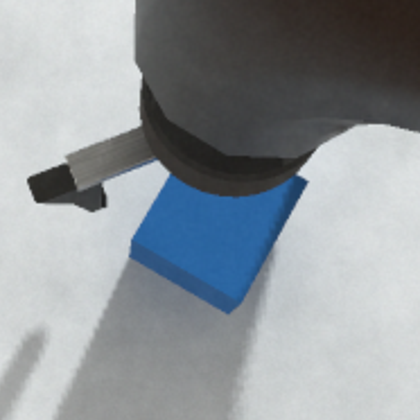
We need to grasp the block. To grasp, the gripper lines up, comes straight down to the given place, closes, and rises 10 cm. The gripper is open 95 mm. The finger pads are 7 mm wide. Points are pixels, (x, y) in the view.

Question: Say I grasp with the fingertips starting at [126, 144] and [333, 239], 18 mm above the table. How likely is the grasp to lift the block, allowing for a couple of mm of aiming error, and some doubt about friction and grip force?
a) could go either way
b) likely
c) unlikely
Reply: b
